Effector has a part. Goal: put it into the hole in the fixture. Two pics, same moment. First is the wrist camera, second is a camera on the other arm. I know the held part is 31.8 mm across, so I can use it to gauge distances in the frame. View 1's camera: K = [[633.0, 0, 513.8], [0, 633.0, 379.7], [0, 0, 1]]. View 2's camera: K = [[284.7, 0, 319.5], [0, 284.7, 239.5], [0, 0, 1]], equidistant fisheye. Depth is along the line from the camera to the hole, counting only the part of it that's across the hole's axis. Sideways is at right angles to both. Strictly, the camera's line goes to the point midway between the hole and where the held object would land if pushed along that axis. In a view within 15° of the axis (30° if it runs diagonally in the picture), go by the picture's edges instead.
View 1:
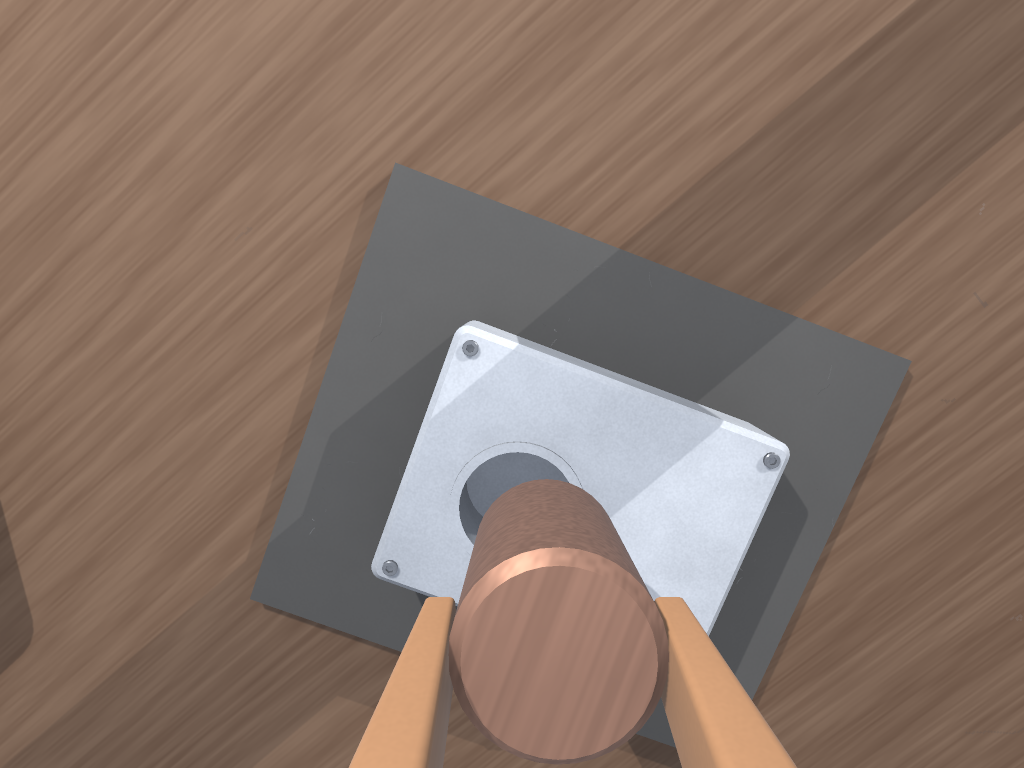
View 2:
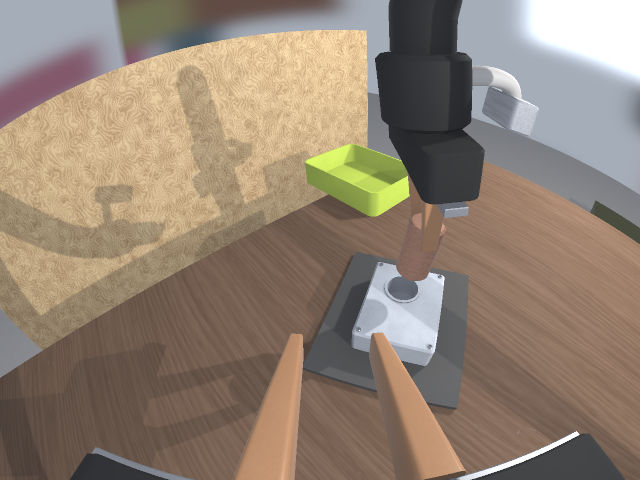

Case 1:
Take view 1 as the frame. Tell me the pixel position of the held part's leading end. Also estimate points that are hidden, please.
(545, 547)
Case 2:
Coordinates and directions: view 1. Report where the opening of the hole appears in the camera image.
(517, 508)
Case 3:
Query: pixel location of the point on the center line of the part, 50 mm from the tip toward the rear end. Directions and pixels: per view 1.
(557, 648)
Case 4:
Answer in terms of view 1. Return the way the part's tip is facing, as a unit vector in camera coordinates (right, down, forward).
[0.02, -0.04, 1.00]
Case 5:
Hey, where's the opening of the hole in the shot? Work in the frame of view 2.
(402, 287)
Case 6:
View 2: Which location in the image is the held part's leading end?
(411, 270)
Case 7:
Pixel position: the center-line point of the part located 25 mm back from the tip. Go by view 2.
(419, 249)
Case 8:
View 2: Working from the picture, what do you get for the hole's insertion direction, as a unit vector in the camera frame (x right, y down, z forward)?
[0.06, 0.77, 0.64]
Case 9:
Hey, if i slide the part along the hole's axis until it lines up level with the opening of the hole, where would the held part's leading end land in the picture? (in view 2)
(406, 292)
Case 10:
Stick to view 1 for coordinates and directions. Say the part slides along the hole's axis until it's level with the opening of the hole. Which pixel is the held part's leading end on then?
(541, 499)
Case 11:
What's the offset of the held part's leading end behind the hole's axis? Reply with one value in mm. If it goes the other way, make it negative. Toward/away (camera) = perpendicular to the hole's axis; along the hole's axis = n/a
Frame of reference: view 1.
-2.6
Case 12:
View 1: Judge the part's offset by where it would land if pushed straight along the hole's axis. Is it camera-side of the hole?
Yes.
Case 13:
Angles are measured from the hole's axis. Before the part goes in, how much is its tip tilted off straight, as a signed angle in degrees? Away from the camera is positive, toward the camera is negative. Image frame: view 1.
+6°
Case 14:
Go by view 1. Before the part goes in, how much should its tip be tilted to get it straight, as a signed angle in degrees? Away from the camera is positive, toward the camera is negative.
-6°
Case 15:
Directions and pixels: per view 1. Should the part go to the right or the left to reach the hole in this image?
The left
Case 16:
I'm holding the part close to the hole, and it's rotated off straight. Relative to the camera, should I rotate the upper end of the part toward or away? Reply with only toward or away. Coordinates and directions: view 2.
toward
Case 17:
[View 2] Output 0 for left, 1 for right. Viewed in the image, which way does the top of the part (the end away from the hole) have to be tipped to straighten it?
0
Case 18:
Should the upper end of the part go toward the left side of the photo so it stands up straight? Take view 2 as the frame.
Yes
